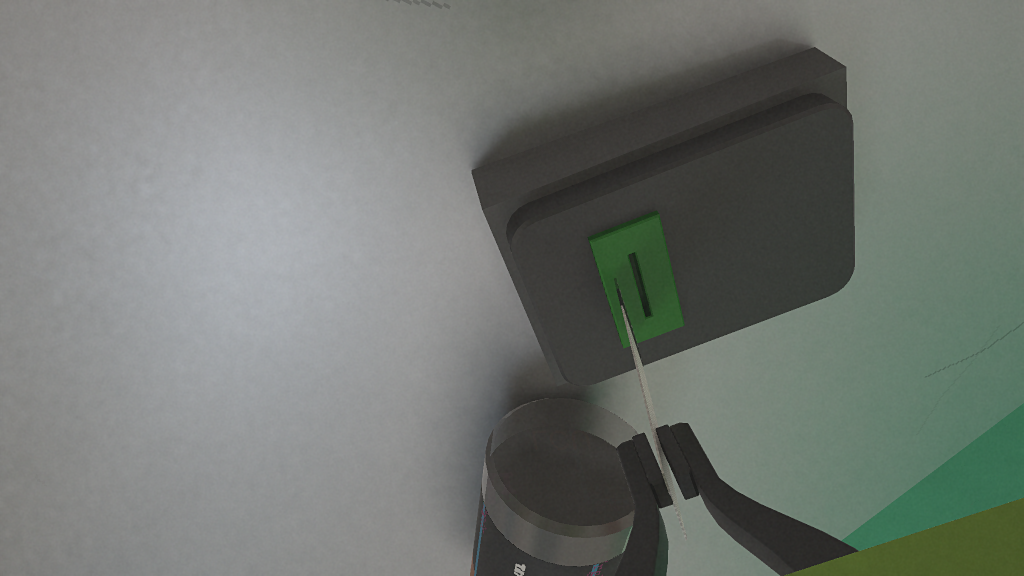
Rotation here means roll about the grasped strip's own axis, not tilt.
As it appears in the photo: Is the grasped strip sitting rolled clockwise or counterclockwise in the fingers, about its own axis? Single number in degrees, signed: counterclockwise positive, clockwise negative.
0
